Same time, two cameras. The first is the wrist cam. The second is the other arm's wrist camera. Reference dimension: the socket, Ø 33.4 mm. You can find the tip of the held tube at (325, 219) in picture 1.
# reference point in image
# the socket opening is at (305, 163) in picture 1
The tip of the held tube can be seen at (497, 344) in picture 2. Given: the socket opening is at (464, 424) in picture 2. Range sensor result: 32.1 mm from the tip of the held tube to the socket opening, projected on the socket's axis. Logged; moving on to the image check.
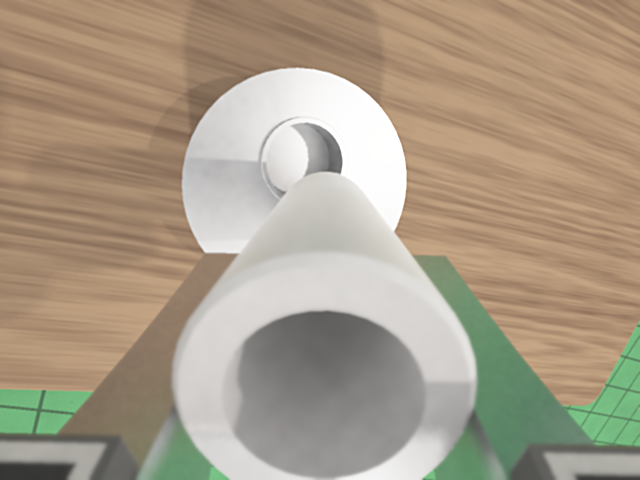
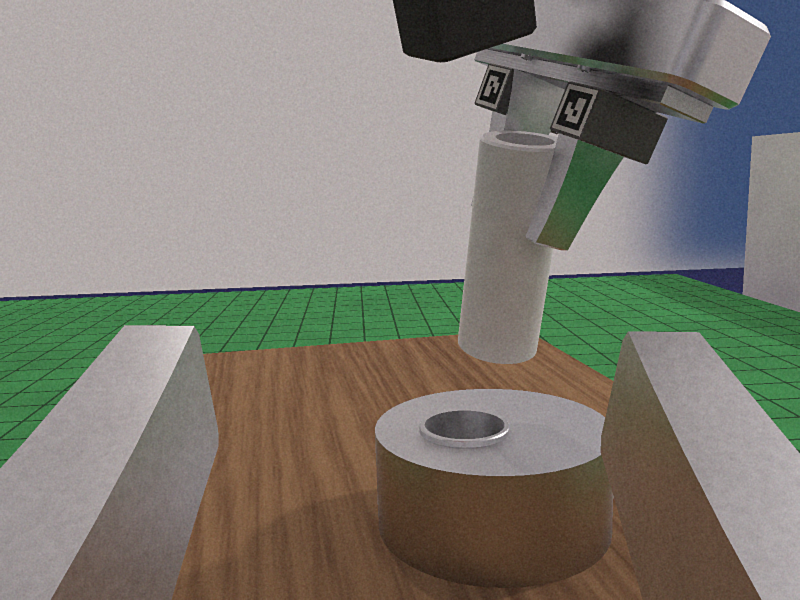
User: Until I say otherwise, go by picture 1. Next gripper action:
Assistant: Tilt the held tube's tail end 14.9 degrees right, pivoting on its leading end. Shift the held tube 16.5 mm up in the image. Then guide it straight in.
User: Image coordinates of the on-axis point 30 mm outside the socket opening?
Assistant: (323, 171)
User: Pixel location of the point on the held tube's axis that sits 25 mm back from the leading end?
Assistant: (325, 239)
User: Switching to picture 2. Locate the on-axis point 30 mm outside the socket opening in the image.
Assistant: (463, 354)
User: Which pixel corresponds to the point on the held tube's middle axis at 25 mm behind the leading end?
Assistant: (504, 289)
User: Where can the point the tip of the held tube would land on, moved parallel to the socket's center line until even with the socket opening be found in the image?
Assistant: (497, 417)
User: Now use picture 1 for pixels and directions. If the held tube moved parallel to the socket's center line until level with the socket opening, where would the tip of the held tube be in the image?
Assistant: (306, 201)
